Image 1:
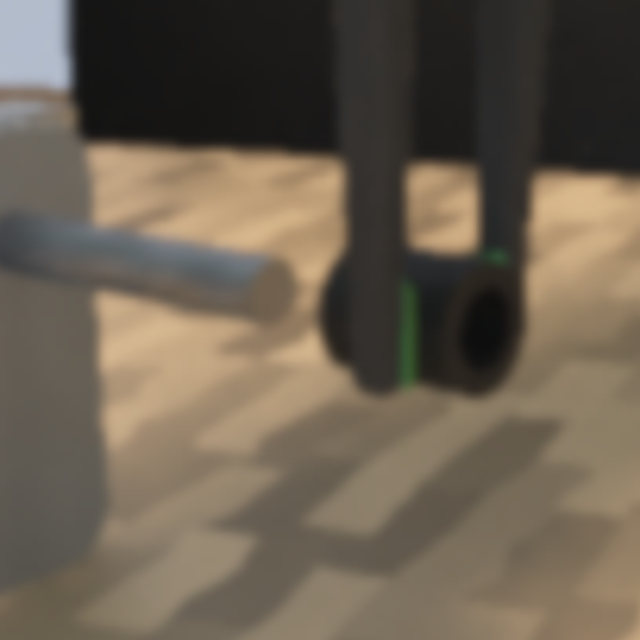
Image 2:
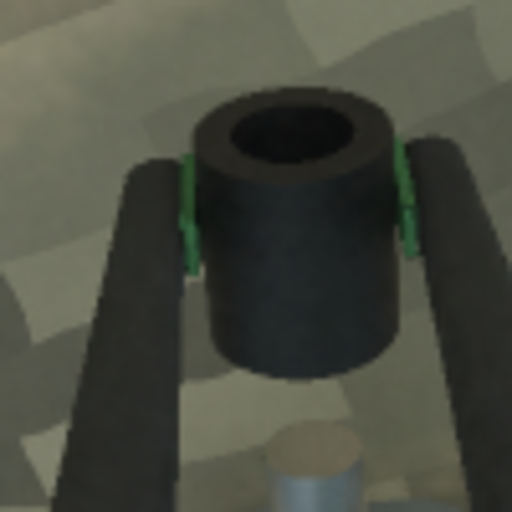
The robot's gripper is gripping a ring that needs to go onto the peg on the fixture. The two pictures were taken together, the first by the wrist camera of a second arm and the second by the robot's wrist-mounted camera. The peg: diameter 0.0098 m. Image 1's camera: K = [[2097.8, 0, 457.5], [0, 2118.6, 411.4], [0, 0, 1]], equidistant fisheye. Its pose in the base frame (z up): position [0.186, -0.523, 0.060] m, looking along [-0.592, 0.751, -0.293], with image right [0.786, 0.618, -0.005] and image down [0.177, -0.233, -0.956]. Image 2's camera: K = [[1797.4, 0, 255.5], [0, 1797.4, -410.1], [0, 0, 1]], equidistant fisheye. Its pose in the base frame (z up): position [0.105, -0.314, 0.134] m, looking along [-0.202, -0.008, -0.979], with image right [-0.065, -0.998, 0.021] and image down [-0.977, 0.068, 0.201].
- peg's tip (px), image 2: (313, 449)
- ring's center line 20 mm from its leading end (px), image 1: (476, 327)
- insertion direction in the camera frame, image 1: [-0.79, -0.18, 0.59]
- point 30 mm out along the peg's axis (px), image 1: (441, 324)
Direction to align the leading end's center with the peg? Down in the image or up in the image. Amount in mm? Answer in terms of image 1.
down, 0.5 mm
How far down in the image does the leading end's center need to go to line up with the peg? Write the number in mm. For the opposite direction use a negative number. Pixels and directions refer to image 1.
0.5
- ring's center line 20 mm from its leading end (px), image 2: (293, 147)
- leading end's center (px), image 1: (359, 304)
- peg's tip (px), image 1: (274, 292)
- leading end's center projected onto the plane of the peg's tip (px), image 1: (274, 288)
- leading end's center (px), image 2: (305, 326)
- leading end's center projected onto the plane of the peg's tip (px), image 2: (313, 452)
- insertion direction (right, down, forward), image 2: [0.06, 0.98, 0.20]
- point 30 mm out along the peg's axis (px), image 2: (296, 199)
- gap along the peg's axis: 15.9 mm
